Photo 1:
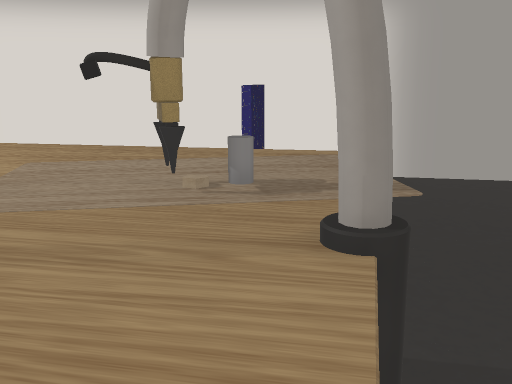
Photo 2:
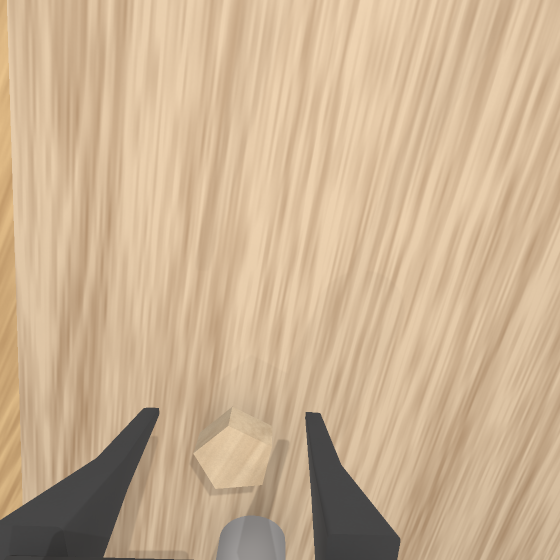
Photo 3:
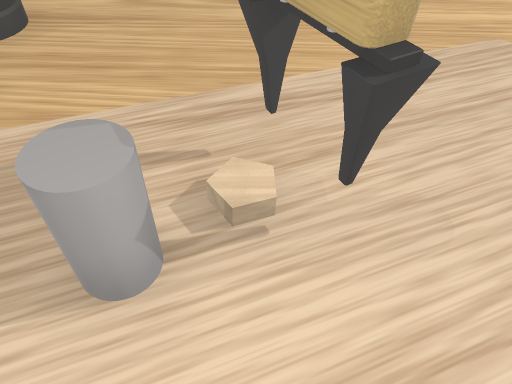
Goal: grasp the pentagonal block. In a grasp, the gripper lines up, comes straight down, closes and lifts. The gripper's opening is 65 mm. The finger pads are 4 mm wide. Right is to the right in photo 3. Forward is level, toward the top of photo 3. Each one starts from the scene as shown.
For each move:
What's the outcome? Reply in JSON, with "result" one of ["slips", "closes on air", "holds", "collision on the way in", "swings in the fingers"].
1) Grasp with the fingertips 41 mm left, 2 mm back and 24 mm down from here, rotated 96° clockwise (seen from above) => {"result": "slips"}
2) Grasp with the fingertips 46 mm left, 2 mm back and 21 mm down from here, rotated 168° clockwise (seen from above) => {"result": "collision on the way in"}
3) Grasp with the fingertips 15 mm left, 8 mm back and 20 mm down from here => {"result": "slips"}
